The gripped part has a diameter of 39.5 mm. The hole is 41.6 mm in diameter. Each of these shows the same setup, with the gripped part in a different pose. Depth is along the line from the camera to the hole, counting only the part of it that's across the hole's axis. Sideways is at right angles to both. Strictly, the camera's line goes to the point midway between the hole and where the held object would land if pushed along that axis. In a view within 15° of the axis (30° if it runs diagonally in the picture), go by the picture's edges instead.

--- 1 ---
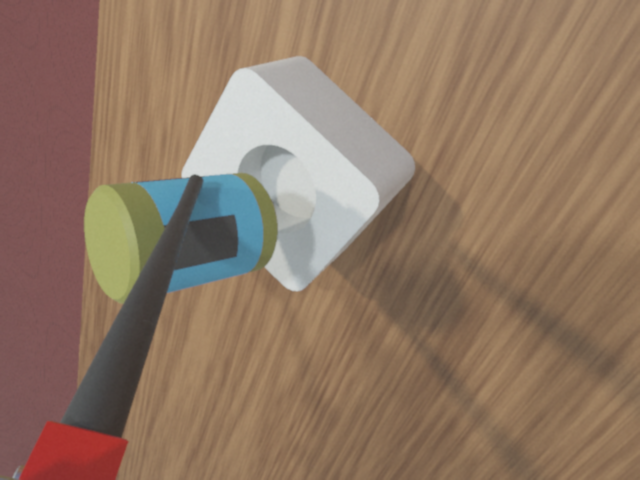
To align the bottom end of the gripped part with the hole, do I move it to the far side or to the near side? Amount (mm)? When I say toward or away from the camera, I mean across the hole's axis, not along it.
far side, 3 mm

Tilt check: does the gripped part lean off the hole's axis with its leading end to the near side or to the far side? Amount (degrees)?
near side, 10°
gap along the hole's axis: 28 mm

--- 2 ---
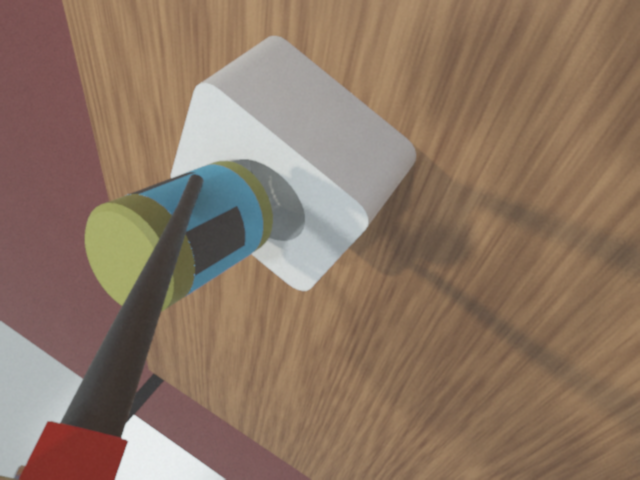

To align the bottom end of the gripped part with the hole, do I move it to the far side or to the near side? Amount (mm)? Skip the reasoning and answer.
near side, 2 mm

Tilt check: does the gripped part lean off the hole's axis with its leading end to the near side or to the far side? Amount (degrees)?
far side, 14°
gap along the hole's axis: 10 mm

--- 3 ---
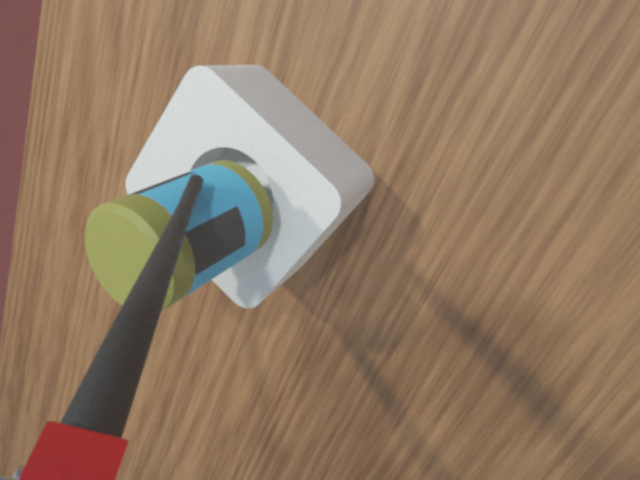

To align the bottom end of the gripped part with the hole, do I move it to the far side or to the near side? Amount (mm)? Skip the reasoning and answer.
far side, 4 mm

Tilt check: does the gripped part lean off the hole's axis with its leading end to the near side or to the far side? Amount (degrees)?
near side, 10°
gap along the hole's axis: 5 mm
